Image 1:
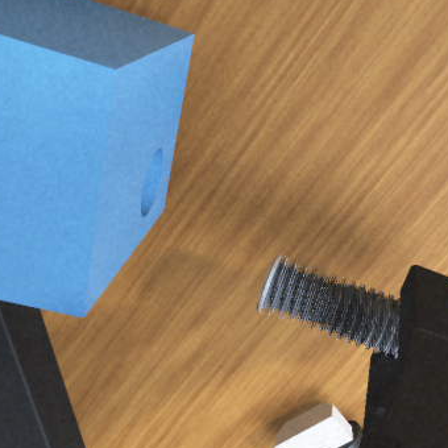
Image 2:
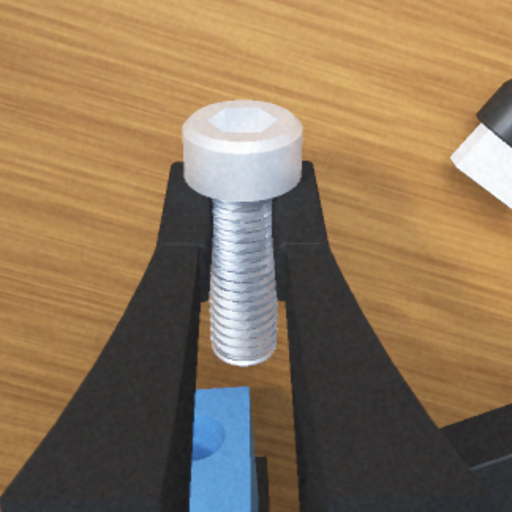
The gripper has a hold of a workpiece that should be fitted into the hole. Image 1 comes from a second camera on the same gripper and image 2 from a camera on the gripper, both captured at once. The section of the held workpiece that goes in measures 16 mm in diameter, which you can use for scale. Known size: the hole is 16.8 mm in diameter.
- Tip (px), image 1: (266, 282)
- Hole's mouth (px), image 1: (152, 182)
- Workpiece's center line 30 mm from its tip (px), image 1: (379, 322)
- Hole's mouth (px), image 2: (193, 437)
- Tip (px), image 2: (243, 344)
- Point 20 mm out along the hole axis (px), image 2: (185, 372)
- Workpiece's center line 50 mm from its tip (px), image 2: (242, 157)
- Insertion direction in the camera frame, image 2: [0.07, 0.94, 0.33]
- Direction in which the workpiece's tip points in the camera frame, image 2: [0.01, 0.91, 0.42]
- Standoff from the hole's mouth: 3.12 cm
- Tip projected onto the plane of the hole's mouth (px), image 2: (252, 450)
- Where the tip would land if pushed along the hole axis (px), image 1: (135, 250)

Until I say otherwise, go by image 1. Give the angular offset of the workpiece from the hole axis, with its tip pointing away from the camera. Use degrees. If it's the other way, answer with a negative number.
3.5

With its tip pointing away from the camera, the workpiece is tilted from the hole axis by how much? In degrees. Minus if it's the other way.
3.5

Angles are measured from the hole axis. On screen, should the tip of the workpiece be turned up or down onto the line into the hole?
down

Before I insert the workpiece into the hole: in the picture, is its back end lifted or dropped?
Dropped

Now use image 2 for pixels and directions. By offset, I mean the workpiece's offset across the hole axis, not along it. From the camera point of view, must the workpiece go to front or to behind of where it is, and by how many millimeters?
To behind, 7.3 mm

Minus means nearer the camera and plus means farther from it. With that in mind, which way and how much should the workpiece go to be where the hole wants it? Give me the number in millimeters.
+7.3 mm
